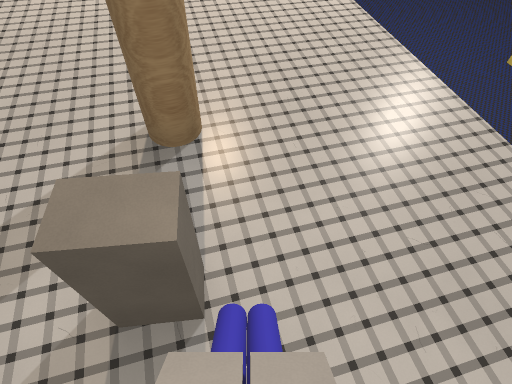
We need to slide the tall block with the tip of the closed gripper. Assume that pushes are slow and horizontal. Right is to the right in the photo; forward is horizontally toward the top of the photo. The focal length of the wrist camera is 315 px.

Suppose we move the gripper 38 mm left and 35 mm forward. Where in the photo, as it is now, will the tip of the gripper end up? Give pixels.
(173, 253)

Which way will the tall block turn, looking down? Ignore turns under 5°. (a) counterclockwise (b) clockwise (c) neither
a
